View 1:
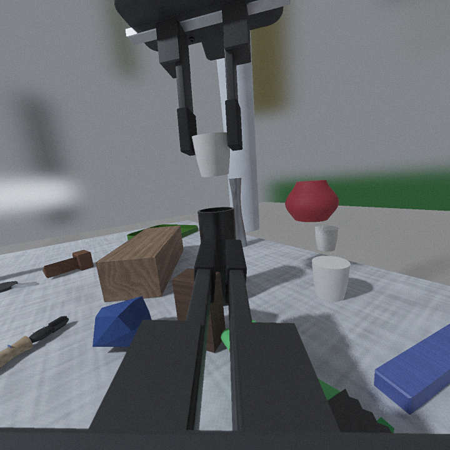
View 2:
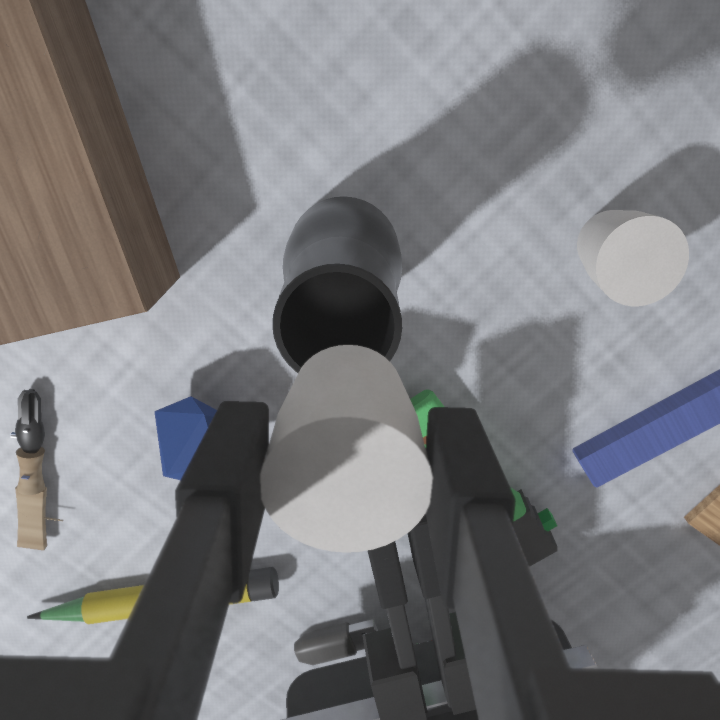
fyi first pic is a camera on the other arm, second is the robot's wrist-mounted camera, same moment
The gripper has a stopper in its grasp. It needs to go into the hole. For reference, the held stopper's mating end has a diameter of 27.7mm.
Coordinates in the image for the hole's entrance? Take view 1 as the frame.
[215, 209]

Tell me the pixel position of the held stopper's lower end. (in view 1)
[215, 175]

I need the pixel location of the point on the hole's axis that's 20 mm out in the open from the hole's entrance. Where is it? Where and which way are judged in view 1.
[213, 186]

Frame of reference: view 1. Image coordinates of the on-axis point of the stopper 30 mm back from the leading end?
[210, 136]

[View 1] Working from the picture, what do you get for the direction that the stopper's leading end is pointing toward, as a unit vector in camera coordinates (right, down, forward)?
[0.10, 0.94, 0.32]

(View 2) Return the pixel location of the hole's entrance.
[337, 327]

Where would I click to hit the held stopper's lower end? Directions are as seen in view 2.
[348, 392]

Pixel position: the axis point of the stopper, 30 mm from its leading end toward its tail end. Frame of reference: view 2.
[346, 485]

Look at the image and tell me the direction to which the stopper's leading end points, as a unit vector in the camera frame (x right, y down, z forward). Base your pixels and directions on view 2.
[0.00, -0.49, 0.87]

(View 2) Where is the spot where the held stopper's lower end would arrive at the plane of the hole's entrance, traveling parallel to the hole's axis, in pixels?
[349, 343]

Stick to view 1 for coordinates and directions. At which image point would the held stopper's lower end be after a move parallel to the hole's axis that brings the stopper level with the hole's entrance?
[218, 210]

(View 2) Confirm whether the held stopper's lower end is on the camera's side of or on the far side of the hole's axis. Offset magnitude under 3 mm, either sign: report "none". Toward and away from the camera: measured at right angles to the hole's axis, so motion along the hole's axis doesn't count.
far side

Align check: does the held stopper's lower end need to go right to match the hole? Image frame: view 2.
no

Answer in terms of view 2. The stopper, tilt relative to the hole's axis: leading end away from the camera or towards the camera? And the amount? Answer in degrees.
towards, 7°

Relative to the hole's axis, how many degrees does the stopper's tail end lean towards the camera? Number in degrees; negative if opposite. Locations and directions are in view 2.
-7

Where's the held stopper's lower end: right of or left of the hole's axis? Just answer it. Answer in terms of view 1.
right
